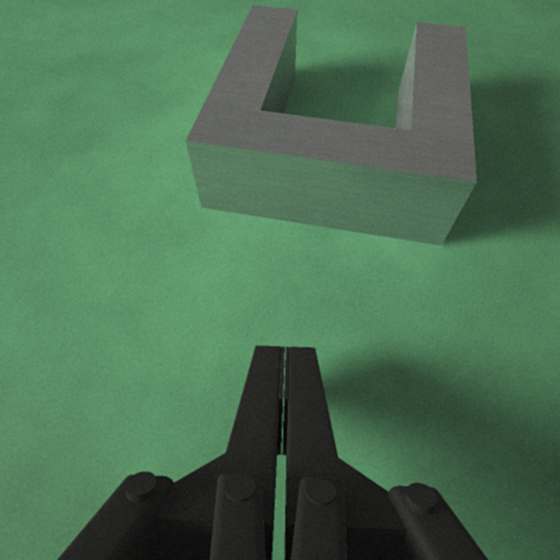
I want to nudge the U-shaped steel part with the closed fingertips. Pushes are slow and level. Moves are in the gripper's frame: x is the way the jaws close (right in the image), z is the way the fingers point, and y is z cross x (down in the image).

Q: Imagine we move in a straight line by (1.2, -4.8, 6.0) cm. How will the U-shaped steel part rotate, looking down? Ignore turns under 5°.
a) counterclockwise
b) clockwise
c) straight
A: c

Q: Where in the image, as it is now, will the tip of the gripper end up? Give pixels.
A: (323, 175)

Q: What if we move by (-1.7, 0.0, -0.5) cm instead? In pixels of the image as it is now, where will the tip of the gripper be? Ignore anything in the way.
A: (221, 378)

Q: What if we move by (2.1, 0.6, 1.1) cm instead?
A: (353, 370)
